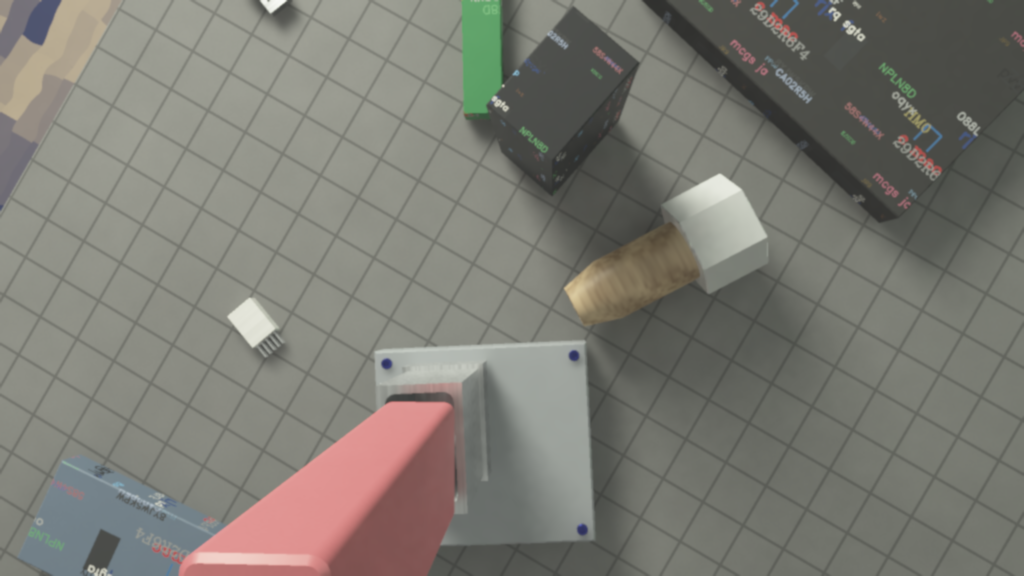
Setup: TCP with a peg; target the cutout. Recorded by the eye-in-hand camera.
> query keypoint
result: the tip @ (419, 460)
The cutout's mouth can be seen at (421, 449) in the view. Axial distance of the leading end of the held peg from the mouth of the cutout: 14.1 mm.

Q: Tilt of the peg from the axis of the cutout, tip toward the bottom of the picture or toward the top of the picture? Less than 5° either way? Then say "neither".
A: neither

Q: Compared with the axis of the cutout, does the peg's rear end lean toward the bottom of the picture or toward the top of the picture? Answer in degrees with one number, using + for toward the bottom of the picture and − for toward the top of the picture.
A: 2.4

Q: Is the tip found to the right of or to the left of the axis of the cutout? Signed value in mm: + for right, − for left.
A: 2

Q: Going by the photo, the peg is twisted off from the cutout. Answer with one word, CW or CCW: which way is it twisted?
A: CW

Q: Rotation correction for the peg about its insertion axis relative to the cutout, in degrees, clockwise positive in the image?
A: -2.9

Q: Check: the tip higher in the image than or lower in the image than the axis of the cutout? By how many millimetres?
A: Lower, 1 mm

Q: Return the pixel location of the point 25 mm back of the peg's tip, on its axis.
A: (404, 479)

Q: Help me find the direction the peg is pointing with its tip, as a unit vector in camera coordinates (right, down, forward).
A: [0.06, -0.02, 1.00]

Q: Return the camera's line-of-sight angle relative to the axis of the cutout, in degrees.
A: 13.0°

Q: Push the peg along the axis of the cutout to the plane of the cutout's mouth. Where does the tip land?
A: (425, 452)

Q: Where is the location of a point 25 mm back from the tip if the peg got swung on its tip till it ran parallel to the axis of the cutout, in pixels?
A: (405, 476)
